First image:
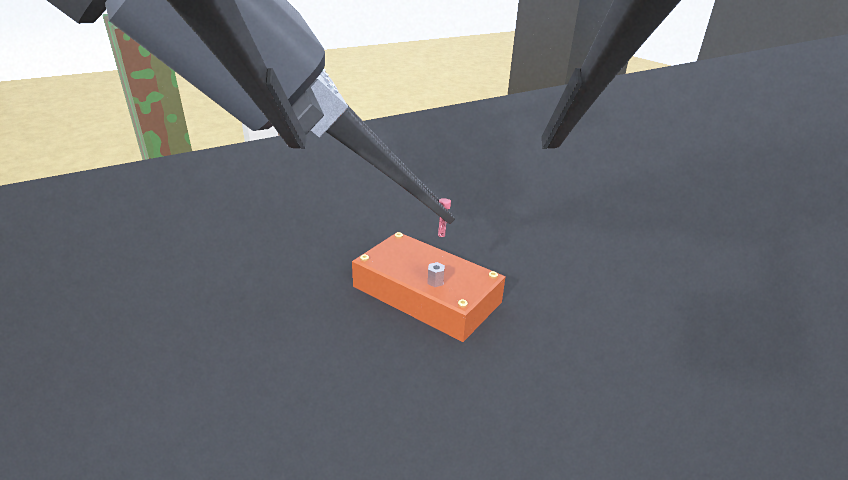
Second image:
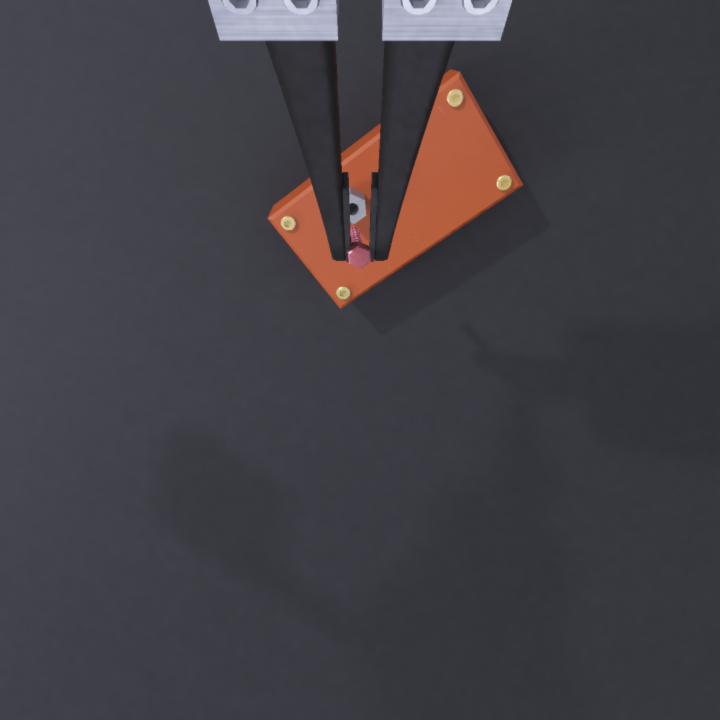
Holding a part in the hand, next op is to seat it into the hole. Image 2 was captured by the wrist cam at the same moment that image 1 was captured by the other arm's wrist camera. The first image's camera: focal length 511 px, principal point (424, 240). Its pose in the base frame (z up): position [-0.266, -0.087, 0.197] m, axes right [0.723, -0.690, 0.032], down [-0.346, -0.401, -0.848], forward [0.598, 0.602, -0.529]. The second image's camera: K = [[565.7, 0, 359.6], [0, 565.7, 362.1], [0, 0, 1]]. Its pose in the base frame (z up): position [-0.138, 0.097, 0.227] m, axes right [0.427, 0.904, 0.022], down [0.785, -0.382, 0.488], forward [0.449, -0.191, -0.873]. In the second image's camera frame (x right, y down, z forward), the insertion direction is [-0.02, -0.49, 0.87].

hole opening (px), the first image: (436, 267)
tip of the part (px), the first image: (441, 235)
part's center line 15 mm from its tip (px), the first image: (444, 210)
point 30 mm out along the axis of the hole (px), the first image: (438, 221)
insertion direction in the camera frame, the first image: [-0.03, 0.85, 0.53]
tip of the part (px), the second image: (353, 232)
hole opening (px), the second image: (352, 209)
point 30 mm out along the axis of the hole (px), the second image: (353, 234)
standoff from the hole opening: 20.9 mm
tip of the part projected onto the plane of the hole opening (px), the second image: (352, 215)
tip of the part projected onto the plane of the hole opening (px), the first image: (439, 266)
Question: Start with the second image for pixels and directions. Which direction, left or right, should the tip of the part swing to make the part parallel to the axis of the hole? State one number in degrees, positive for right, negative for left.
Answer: 4
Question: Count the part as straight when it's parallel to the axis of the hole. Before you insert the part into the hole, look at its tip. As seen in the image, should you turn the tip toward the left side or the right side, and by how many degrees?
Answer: The right side, 4 degrees
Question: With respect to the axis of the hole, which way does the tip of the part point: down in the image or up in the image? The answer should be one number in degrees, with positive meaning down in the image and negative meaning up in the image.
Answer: -4
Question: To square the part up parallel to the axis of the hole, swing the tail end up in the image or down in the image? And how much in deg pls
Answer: 4 degrees up
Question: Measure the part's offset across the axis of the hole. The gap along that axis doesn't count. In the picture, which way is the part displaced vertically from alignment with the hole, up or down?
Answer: Down
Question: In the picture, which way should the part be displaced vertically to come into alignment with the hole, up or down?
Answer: Up
